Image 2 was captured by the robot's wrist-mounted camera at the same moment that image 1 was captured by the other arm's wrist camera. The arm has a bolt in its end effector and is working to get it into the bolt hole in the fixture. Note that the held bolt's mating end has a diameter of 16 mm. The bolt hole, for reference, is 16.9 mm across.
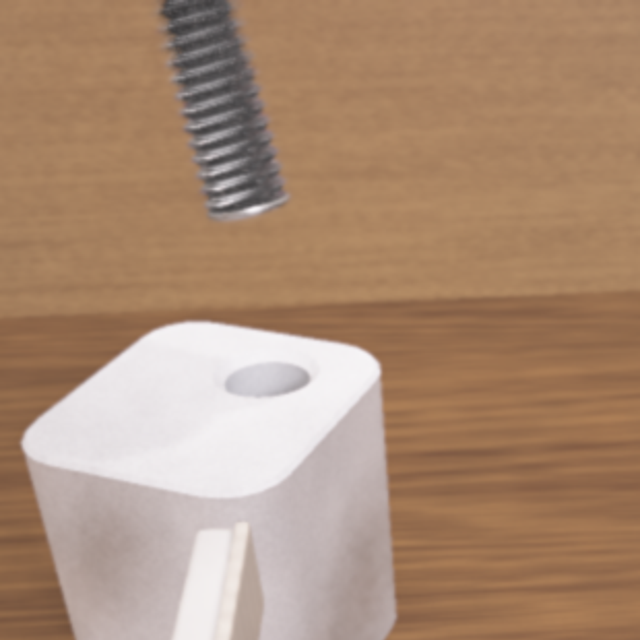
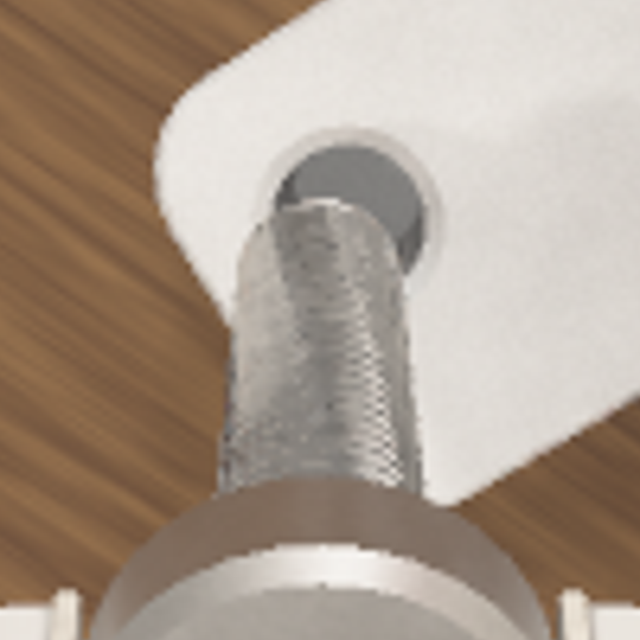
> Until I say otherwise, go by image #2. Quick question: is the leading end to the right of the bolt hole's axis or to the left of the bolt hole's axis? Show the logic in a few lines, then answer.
Leading end at (319, 277), bolt hole at (347, 227)
Gap along the axis ≈ 31.5 mm
Pushed straight in, it lands at (332, 243)
Its miss has a component of 15.2 px to the left
Scale that way ≈ 9.31 px/mm
Offset = 15.2 / 9.31 = 1.6 mm
Answer: left
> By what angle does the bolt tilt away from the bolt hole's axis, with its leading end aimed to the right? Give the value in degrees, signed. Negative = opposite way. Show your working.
Leading end at (319, 277)
50 mm back along its center line: (319, 501)
If it were straight, that would be at (291, 358)
The difference has a component of 27.4 px to the right
At about 13.48 px/mm, that's 27.4 / 13.48 = 2.0 mm
Its back end leans asin(2.0 / 50) = 2° that way, so its leading end points to the left
Answer: -2
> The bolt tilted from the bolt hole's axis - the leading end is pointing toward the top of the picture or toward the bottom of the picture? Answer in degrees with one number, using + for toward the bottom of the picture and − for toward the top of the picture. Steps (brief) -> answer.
Leading end at (319, 277)
50 mm back along its center line: (319, 501)
If it were straight, that would be at (291, 358)
The difference has a component of 145.7 px toward the bottom of the picture
At about 13.42 px/mm, that's 145.7 / 13.42 = 10.9 mm
Its back end leans asin(10.9 / 50) = 13° that way, so its leading end points toward the top of the picture
Answer: -13
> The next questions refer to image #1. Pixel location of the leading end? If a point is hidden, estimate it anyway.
(249, 209)
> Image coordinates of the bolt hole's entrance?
(266, 372)
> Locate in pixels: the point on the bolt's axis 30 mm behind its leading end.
(202, 30)
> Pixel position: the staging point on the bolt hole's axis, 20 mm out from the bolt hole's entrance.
(253, 274)
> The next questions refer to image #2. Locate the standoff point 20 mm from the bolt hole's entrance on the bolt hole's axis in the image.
(341, 246)
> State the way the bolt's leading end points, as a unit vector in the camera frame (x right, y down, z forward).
[0.00, -0.52, 0.85]
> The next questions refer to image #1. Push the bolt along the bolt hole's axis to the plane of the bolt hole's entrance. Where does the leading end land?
(269, 366)
